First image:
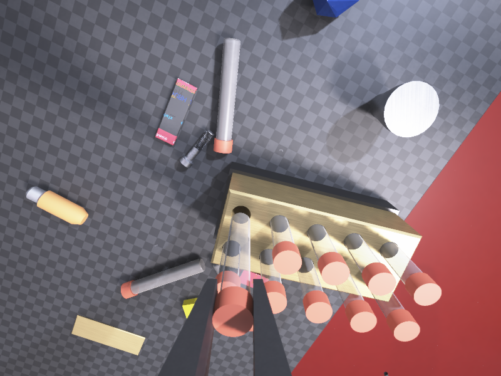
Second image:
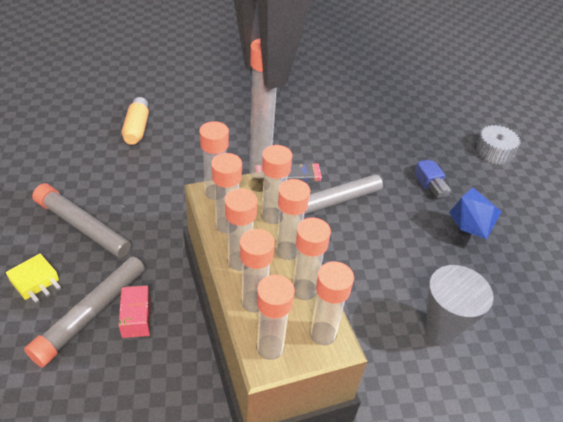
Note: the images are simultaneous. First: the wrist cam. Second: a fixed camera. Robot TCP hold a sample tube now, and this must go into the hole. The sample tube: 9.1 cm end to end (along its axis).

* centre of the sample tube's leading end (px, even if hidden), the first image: [240, 221]
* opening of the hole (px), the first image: [240, 214]
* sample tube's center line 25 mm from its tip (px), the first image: [239, 238]
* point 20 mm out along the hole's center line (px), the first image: [240, 227]
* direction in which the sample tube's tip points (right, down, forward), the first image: [0.00, -0.33, 0.95]
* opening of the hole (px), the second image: [259, 184]
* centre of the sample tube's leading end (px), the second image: [259, 171]
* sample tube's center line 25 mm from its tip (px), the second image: [261, 142]
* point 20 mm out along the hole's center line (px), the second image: [260, 161]
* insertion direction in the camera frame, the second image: [-0.07, 0.69, 0.72]
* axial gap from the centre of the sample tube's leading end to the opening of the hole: 11.0 mm
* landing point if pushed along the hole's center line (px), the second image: [259, 184]
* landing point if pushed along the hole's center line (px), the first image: [240, 214]
